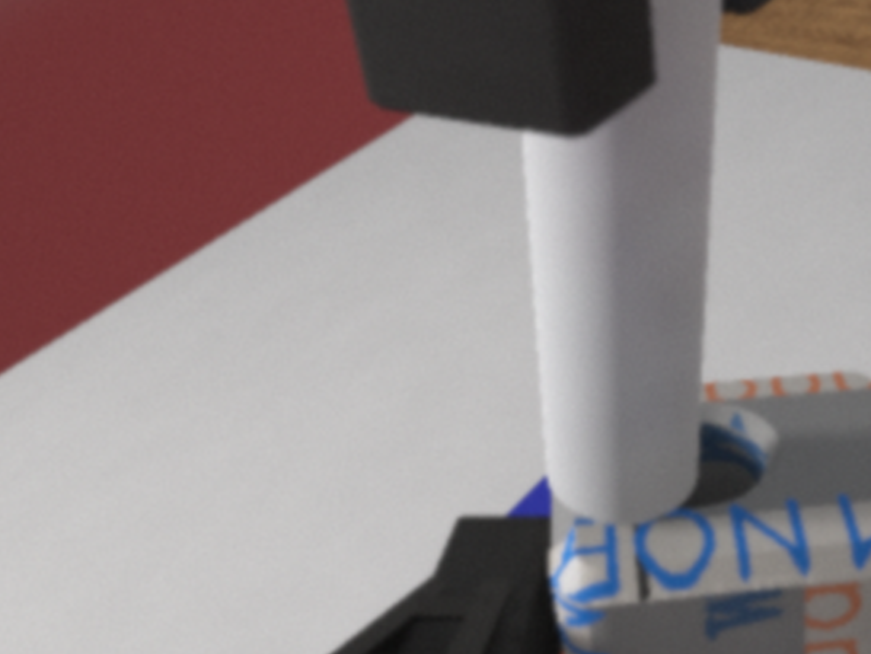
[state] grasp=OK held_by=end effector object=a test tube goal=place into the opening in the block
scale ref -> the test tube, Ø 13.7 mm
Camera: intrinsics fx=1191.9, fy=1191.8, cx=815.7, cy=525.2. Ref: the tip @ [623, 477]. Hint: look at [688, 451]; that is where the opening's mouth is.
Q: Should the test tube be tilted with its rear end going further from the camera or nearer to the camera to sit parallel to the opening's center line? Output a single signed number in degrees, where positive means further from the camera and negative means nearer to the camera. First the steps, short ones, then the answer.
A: Tip at [623, 477]
30 mm back along its center line: [620, 191]
If it were straight, that would be at [587, 167]
The difference has a component of 20.6 px nearer to the camera
At about 5.27 px/mm, that's 20.6 / 5.27 = 3.9 mm
Its rear end leans asin(3.9 / 30) = 7° that way, so its tip points further from the camera
Answer: 7

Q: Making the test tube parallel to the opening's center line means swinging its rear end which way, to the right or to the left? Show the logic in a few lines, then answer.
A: Tip at [623, 477]
30 mm back along its center line: [620, 191]
If it were straight, that would be at [587, 167]
The difference has a component of 31.1 px to the right
At about 13.24 px/mm, that's 31.1 / 13.24 = 2.3 mm
Its rear end leans asin(2.3 / 30) = 4° that way, so its tip points to the left
Answer: Left

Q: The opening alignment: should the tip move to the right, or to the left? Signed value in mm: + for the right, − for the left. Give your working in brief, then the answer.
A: Tip at [623, 477], opening at [688, 451]
Gap along the axis ≈ 1.1 mm
Pushed straight in, it lands at [624, 487]
Its miss has a component of 67.6 px to the left
Scale that way ≈ 10.52 px/mm
Offset = 67.6 / 10.52 = 6.4 mm
Answer: 6.4

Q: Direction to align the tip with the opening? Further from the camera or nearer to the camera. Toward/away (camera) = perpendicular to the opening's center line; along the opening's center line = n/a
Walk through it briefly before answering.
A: Tip at [623, 477], opening at [688, 451]
Gap along the axis ≈ 1.1 mm
Pushed straight in, it lands at [624, 487]
Its miss has a component of 30.3 px nearer to the camera
Scale that way ≈ 6.16 px/mm
Offset = 30.3 / 6.16 = 4.9 mm
Answer: Further
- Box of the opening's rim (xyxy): [611, 409, 765, 498]
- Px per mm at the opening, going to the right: 10.3
